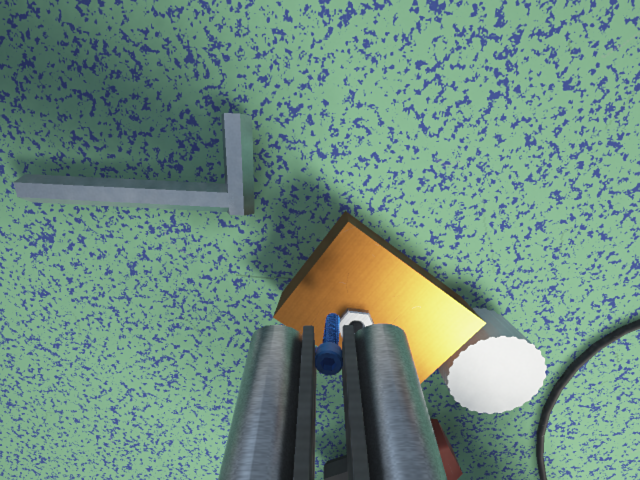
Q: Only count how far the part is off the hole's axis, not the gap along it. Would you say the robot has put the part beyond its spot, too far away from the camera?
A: No
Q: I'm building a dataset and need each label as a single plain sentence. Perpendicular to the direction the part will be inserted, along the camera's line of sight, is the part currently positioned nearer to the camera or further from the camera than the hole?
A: It is positioned nearer to the camera.
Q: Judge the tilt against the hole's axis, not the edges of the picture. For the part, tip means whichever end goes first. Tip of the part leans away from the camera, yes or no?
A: Yes
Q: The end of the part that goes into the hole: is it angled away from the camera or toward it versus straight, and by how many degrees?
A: Away from the camera, 4°
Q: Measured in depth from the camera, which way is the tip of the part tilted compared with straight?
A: Away from the camera
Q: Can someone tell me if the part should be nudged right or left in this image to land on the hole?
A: It should be nudged right.
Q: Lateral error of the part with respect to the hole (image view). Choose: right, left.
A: Left
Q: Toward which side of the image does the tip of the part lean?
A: Right
